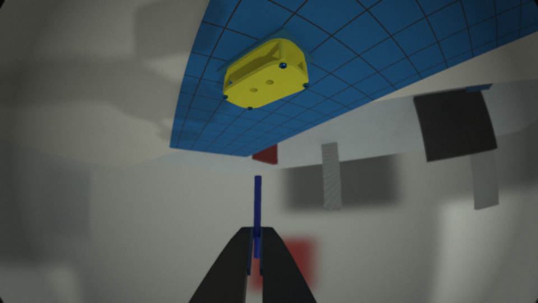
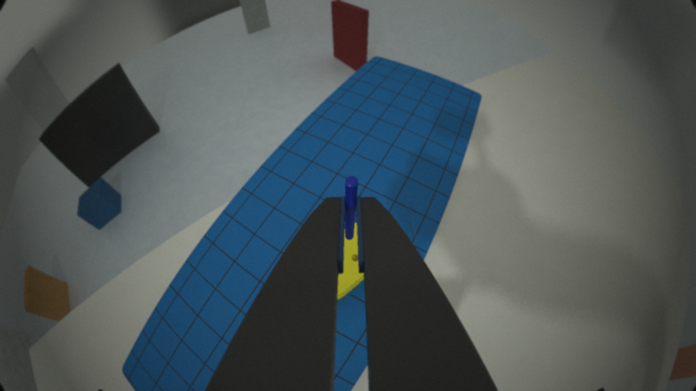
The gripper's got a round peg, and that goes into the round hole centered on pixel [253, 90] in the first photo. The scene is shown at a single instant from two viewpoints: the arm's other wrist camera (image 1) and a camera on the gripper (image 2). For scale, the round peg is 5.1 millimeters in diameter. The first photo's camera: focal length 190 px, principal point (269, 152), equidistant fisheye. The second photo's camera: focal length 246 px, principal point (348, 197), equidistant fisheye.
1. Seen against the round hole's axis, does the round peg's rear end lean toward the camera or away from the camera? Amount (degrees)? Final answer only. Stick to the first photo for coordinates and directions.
0°

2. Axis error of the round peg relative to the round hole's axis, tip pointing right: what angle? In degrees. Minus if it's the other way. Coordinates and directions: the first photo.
1

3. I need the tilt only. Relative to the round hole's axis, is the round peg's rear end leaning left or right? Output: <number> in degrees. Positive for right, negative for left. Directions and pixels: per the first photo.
-1

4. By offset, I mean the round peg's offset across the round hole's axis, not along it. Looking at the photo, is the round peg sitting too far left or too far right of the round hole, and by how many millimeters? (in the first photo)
Too far right, 4 mm

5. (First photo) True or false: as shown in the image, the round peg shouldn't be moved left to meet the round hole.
False

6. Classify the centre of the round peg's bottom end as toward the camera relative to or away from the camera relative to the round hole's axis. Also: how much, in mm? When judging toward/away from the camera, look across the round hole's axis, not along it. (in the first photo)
toward, 8 mm

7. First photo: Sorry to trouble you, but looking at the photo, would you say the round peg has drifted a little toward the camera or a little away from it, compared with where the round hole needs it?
toward
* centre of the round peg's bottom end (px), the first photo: (258, 175)
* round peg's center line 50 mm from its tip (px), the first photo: (257, 245)
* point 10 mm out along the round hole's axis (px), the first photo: (253, 100)
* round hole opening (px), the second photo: (355, 257)
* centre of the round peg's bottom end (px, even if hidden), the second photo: (349, 236)
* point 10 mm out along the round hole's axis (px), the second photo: (355, 254)
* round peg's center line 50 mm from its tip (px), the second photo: (351, 193)
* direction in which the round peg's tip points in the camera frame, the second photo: [-0.01, 0.50, 0.87]
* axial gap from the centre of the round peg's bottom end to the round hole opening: 75 mm
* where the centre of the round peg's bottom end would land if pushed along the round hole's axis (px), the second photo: (349, 266)
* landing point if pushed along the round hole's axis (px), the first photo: (259, 85)
